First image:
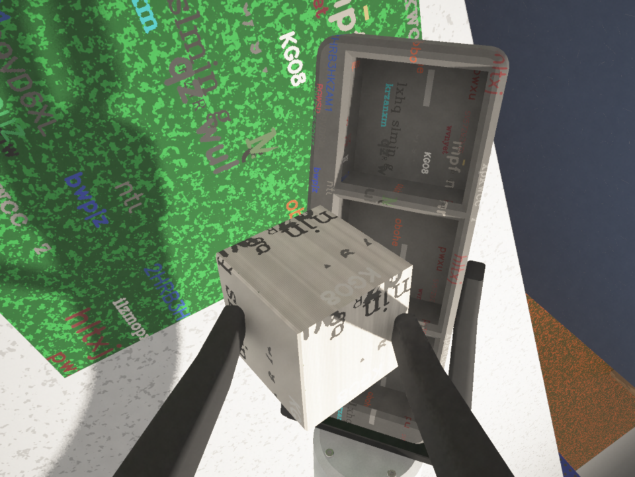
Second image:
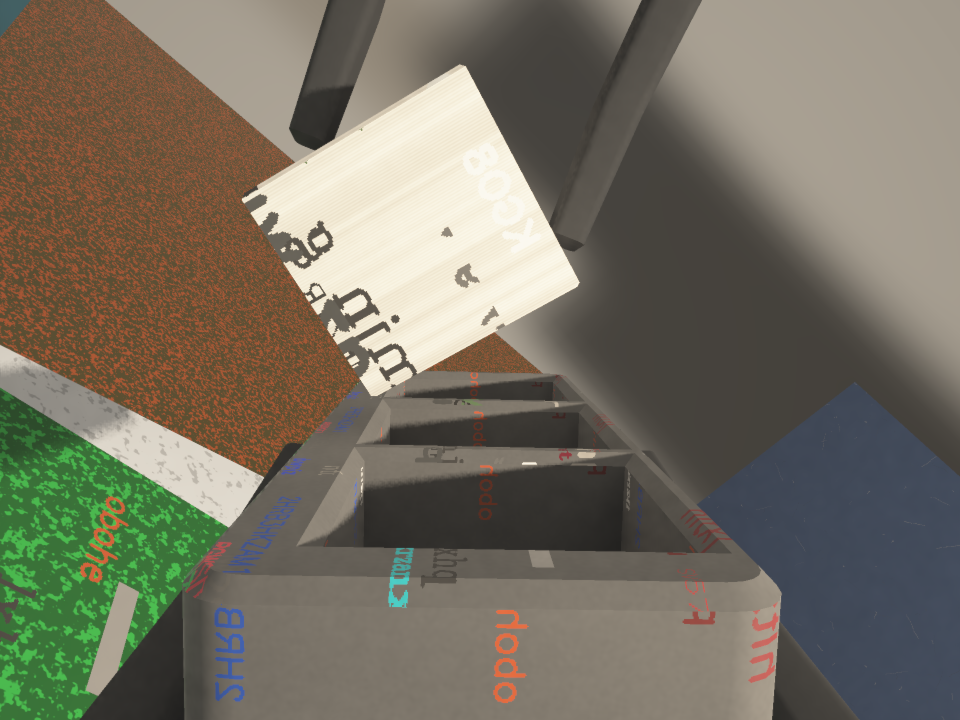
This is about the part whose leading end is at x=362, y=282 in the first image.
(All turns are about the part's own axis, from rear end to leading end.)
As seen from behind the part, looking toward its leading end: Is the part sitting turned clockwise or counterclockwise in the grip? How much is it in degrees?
7° counterclockwise
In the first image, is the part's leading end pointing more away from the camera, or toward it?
away
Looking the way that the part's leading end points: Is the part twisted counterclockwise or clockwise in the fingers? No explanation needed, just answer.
counterclockwise
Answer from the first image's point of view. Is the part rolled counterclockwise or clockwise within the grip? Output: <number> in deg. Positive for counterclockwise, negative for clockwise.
7
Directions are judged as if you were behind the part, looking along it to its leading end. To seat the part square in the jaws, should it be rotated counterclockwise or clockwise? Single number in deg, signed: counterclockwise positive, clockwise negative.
-7
